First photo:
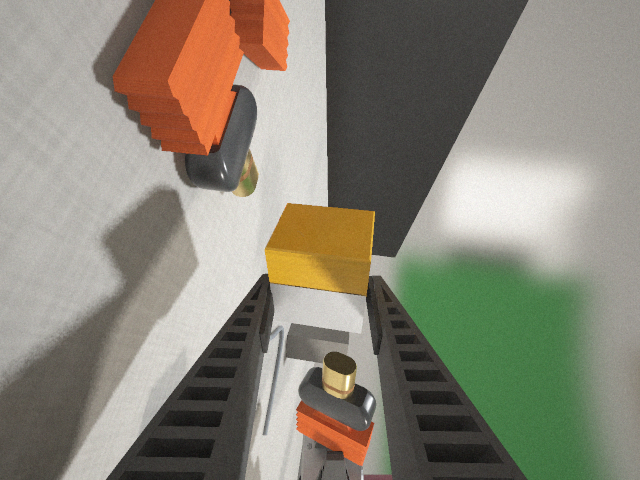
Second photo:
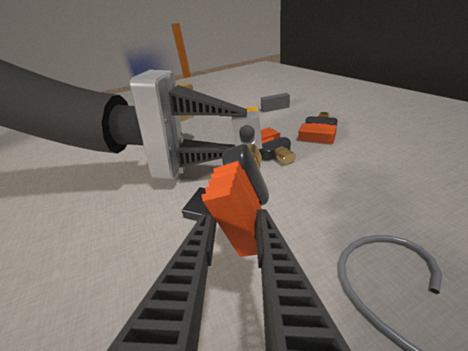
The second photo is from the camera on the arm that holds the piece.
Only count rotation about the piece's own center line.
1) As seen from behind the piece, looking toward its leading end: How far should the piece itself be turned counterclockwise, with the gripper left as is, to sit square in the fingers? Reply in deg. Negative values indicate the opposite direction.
-26.0

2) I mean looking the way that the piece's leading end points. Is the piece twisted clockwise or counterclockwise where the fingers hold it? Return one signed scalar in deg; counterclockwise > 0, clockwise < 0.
26.0

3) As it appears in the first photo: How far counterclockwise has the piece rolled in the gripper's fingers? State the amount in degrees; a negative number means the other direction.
-26.0
